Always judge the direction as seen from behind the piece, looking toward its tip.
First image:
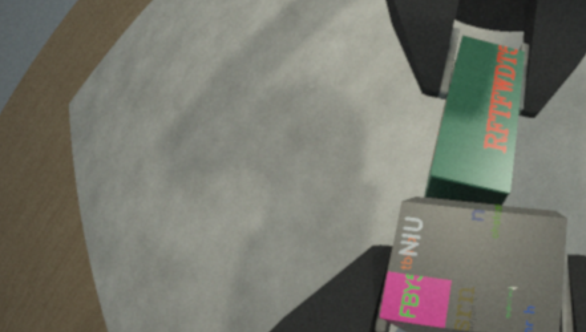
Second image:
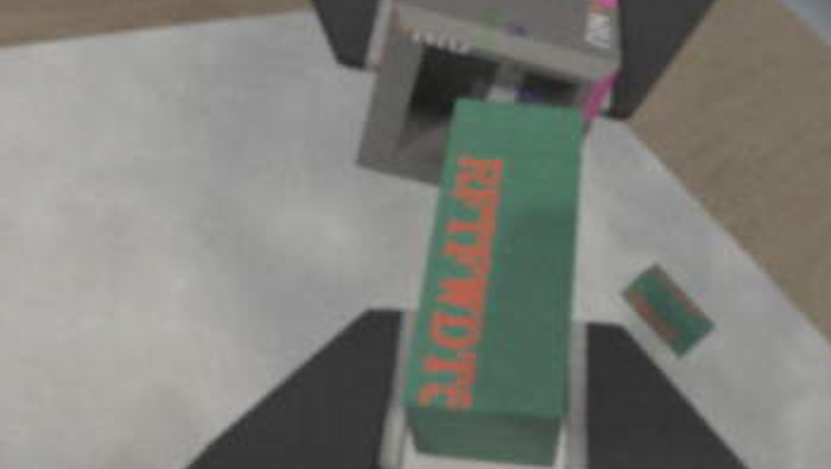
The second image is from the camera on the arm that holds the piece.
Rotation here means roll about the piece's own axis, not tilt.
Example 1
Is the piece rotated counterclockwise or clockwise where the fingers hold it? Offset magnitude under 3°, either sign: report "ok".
ok
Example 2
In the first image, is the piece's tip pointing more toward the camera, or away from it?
Toward
